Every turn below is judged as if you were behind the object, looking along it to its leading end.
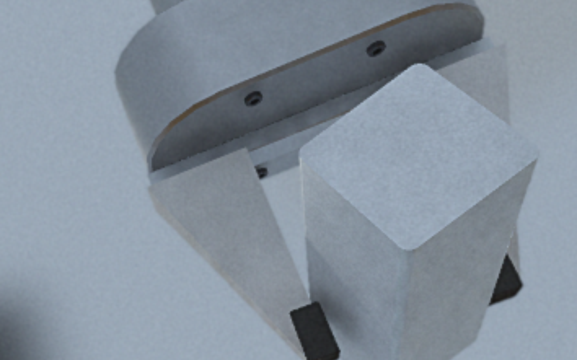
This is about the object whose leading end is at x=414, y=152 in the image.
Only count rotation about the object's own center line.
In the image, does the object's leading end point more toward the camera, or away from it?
toward

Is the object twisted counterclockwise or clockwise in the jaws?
clockwise

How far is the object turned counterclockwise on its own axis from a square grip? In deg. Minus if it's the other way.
-18
